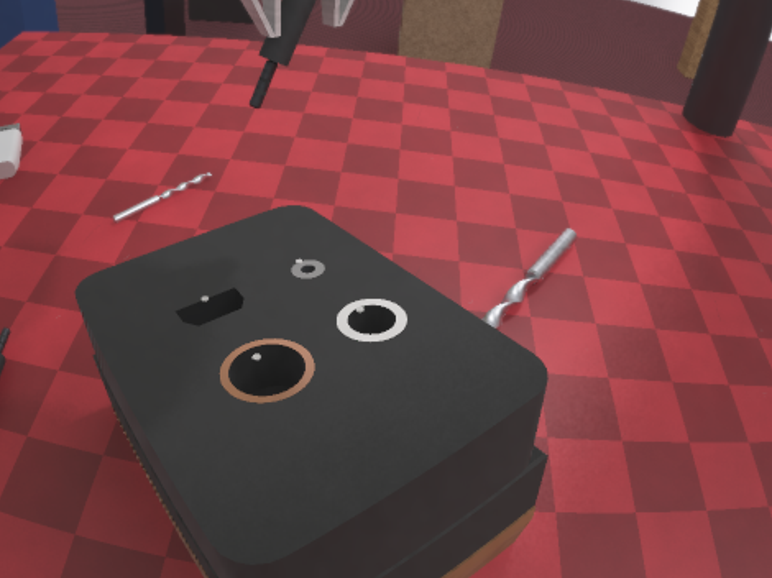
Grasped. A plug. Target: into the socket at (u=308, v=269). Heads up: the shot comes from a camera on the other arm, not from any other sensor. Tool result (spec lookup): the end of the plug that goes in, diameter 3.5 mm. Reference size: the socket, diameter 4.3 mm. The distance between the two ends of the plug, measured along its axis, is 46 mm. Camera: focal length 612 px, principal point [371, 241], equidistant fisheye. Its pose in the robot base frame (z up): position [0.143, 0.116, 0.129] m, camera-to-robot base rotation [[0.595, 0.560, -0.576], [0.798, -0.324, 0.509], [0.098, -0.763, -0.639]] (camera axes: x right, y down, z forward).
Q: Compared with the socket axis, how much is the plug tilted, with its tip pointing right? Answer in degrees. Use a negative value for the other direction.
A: -27
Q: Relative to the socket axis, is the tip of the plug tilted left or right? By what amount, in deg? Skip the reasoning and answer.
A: Left, 27 deg
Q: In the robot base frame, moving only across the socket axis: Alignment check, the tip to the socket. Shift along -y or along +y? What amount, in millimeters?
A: +y, 0.7 mm
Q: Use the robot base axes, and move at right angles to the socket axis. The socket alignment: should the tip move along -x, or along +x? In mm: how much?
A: +x, 21.1 mm
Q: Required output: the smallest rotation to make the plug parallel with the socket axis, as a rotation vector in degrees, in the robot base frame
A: [29, -3, 6]
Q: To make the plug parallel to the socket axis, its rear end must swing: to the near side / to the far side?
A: Near side
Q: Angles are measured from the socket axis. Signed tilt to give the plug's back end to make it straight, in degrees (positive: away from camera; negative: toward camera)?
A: -12°
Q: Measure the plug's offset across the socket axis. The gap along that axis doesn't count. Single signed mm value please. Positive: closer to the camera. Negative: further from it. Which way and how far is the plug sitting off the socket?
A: -19.0
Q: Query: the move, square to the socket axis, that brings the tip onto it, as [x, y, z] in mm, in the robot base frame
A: [21.1, 0.7, 4.6]
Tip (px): [254, 107]
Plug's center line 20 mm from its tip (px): [281, 41]
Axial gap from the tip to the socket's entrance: 43.1 mm
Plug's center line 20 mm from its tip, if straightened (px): [247, 37]
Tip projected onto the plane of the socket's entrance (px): [269, 240]
